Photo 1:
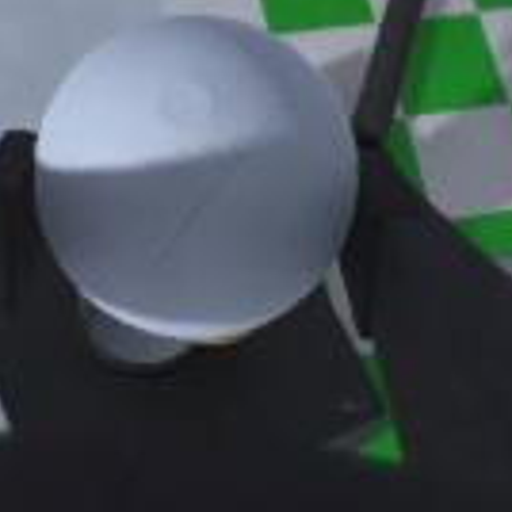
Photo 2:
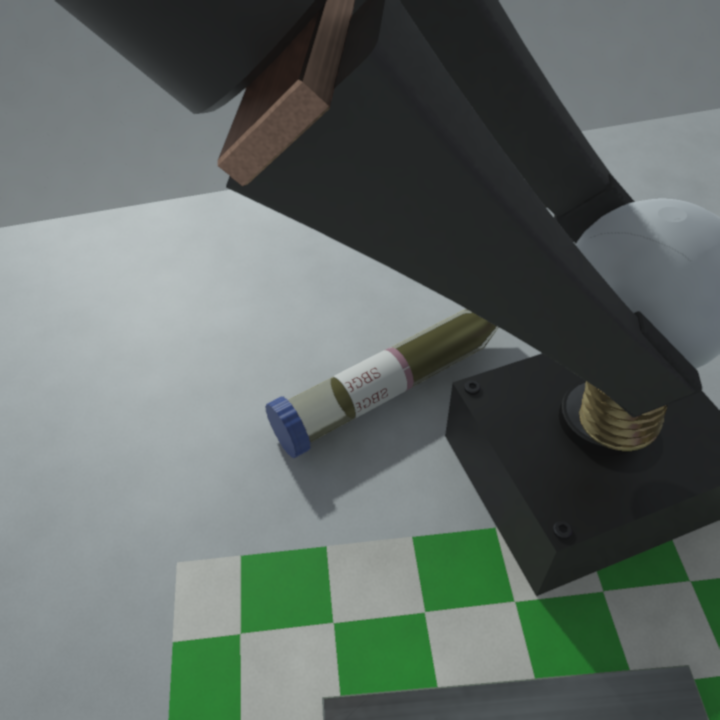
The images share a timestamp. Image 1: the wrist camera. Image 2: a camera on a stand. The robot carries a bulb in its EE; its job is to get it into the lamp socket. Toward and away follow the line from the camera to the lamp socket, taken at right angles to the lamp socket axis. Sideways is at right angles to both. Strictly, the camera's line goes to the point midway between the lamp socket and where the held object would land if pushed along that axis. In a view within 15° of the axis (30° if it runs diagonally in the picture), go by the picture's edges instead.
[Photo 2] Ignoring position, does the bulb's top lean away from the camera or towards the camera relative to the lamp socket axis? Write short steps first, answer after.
Lower end at (619, 421)
50 mm back along its center line: (648, 306)
If it were straight, that would be at (667, 317)
The difference has a component of 5.5 px away from the camera
At about 2.45 px/mm, that's 5.5 / 2.45 = 2.2 mm
Its top leans asin(2.2 / 50) = 3° that way, so its lower end points towards the camera
So: Away

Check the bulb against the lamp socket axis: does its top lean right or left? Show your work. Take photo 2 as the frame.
Lower end at (619, 421)
50 mm back along its center line: (648, 306)
If it were straight, that would be at (667, 317)
The difference has a component of 21.5 px left
At about 3.81 px/mm, that's 21.5 / 3.81 = 5.6 mm
Its top leans asin(5.6 / 50) = 6° that way, so its lower end points right
So: Left

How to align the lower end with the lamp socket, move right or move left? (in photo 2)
Left

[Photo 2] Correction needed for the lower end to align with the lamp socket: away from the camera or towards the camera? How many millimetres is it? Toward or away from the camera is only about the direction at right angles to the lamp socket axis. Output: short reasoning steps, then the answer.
Photo 2: lower end at (619, 421), lamp socket at (605, 411)
Photo 1: lower end at (214, 284), lamp socket at (144, 302)
Let g be the gap along the axis, d the offset away from photo 2's camera, and s the offset to the right in photo 2
s ≈ 5.6 mm
In photo 2 it looks -1.6 mm out along the axis: 0.64 g + 0.77 d - 0.01 s = -1.6
In photo 1 it looks 14.0 mm across the axis (right is positive): -0.85 d + 0.52 s = 14.0
Solving: g = 13.3 mm, d = -13.0 mm
So: Away, 13.0 mm
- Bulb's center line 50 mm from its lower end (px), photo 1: (198, 191)
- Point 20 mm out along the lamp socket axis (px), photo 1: (142, 265)
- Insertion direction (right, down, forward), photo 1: [0.02, 0.48, 0.88]
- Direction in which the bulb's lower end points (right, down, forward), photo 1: [0.11, 0.41, 0.90]
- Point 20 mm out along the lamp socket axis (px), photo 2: (620, 375)
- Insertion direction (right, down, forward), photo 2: [0.01, 0.65, 0.76]
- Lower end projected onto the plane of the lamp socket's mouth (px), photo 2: (608, 444)
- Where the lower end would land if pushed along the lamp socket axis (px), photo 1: (211, 307)

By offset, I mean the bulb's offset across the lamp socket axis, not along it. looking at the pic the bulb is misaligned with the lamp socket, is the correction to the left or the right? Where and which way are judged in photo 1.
to the left

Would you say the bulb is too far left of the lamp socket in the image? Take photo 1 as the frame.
No

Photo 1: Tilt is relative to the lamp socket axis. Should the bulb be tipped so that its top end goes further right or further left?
right

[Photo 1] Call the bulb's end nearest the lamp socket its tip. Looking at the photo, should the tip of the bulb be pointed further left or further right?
It should be pointed further left.
